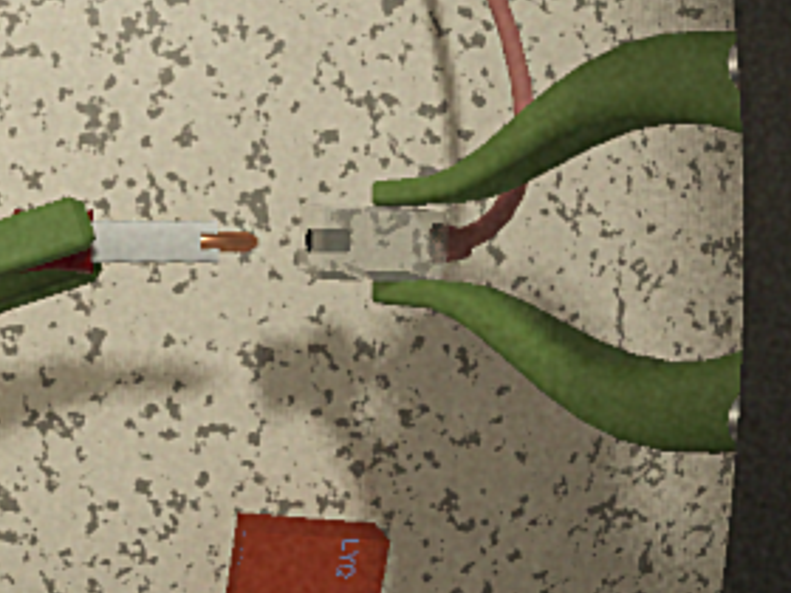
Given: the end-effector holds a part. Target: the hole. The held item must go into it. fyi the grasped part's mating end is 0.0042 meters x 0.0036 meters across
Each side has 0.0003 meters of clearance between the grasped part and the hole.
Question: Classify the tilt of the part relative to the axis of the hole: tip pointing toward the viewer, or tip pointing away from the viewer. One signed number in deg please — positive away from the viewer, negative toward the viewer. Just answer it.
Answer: -6
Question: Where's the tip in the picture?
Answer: (257, 242)
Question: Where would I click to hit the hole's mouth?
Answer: (309, 240)
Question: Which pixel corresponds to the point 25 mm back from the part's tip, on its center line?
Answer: (110, 241)
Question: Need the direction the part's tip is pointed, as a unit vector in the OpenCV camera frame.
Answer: [1.00, 0.00, 0.09]
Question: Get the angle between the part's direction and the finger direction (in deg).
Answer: 19°
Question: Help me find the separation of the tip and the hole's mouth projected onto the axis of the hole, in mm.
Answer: 8.7 mm
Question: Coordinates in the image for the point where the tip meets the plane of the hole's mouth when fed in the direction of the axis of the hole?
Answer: (306, 243)
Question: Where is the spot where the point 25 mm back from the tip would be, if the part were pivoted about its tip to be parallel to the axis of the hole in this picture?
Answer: (110, 238)
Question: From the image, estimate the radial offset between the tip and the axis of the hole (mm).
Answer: 1.4 mm
